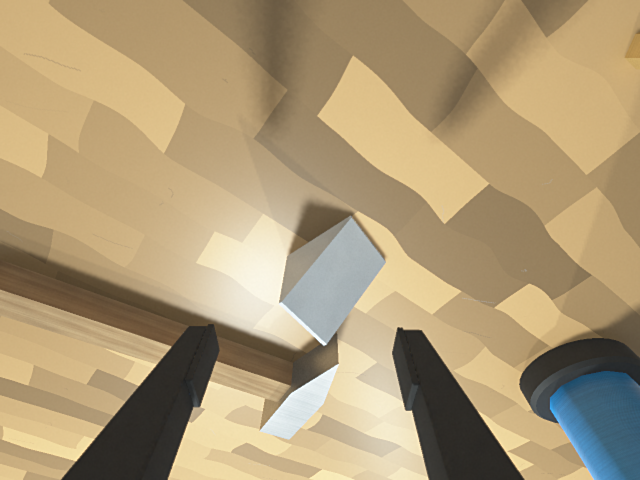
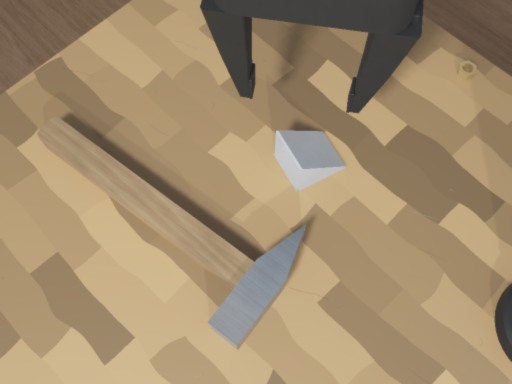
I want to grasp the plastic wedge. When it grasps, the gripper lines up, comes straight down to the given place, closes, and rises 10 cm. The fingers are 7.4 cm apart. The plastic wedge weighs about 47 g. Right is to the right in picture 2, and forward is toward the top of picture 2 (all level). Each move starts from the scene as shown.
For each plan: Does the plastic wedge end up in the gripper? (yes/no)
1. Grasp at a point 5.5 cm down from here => no
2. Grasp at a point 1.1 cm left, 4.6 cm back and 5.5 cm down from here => no
